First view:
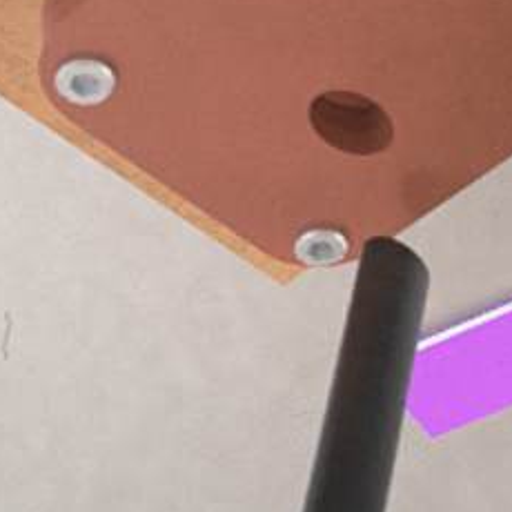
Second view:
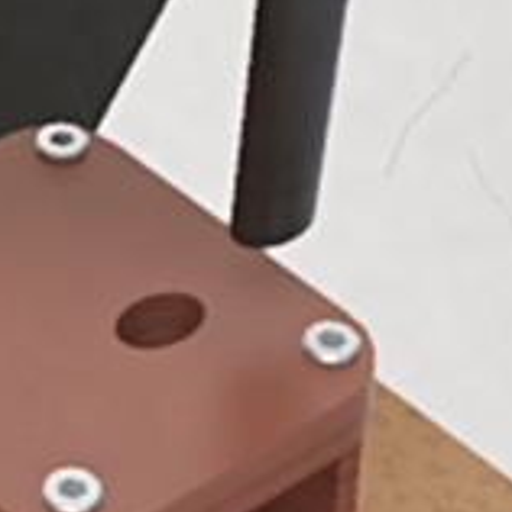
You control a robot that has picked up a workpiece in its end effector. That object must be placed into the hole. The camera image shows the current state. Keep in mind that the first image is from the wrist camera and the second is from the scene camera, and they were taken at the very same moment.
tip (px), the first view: [395, 266]
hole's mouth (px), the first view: [351, 123]
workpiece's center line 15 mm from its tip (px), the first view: [371, 381]
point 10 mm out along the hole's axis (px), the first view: [360, 193]
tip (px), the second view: [272, 220]
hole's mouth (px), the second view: [160, 320]
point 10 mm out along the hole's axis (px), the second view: [164, 240]
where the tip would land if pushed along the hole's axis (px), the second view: [266, 301]
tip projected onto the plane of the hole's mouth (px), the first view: [386, 195]
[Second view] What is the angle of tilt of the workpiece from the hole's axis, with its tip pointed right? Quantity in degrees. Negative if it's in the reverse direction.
-2
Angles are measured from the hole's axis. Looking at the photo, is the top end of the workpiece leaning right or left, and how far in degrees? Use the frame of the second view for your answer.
Right, 2°
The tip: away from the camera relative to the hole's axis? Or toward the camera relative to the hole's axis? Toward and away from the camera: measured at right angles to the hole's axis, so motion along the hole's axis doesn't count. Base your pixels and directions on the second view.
away
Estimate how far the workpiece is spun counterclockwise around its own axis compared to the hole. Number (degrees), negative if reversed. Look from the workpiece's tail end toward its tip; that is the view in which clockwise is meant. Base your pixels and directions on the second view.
-11
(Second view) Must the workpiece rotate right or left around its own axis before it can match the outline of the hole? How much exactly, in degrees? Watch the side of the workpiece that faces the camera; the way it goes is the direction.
11 deg right
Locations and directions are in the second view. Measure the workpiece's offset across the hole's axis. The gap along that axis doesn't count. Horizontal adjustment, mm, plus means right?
-10.0 mm
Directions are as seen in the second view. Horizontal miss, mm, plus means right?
10.0 mm
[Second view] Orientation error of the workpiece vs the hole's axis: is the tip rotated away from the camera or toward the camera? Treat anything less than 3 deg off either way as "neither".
away
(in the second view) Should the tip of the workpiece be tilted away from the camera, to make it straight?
No
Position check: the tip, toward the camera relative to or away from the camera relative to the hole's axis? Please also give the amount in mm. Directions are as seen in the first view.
10.5 mm away
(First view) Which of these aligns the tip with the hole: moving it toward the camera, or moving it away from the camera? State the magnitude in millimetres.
10.5 mm toward
